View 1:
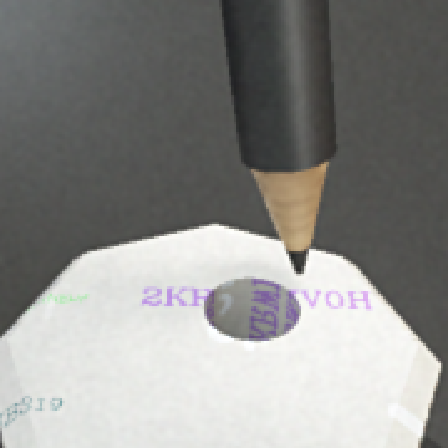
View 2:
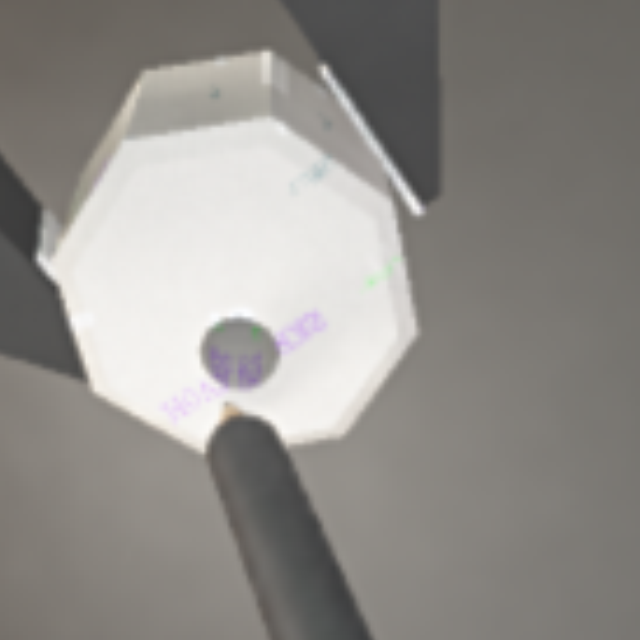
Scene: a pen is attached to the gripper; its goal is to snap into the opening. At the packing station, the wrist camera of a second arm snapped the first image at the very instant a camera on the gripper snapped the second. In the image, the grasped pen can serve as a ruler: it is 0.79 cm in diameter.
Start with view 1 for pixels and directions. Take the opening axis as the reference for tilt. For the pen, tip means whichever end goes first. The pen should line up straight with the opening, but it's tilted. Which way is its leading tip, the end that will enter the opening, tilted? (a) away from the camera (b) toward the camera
b
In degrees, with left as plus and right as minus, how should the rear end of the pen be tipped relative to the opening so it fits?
-9°
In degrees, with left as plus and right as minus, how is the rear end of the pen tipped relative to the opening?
+9°
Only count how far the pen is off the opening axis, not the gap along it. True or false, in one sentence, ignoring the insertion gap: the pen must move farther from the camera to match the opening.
False, it must not move farther from the camera.
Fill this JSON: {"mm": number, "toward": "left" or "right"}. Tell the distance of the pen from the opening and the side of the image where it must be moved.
{"mm": 4, "toward": "left"}
